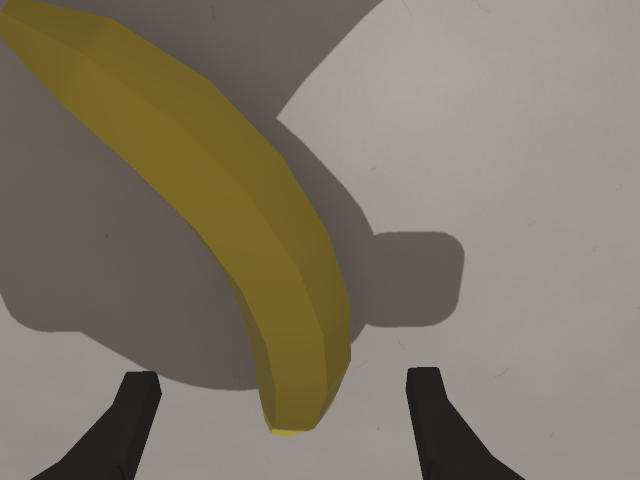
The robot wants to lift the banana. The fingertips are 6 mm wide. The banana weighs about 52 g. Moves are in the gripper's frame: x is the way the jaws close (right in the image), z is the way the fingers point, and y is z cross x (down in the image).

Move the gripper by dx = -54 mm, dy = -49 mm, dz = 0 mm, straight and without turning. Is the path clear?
No.
